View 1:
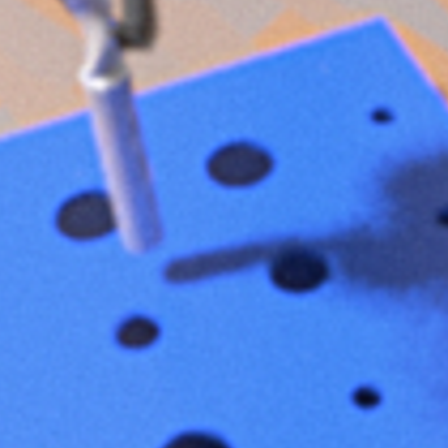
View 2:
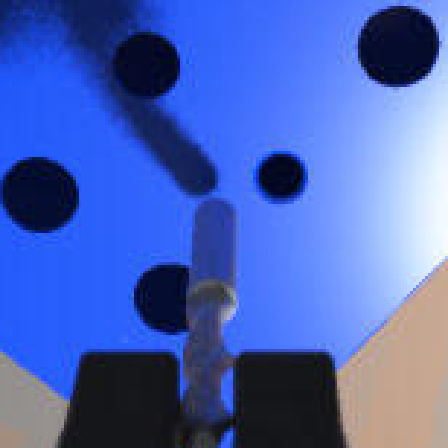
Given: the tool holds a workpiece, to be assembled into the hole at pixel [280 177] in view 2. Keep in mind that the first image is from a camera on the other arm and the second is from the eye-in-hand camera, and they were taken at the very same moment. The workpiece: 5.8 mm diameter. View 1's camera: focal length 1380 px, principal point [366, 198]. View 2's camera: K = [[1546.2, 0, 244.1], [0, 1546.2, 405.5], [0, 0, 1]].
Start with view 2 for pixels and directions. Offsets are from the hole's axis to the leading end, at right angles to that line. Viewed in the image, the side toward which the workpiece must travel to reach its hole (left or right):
Right

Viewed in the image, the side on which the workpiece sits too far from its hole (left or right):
Left

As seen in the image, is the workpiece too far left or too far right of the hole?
Too far left

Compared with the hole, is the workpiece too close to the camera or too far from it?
Too far
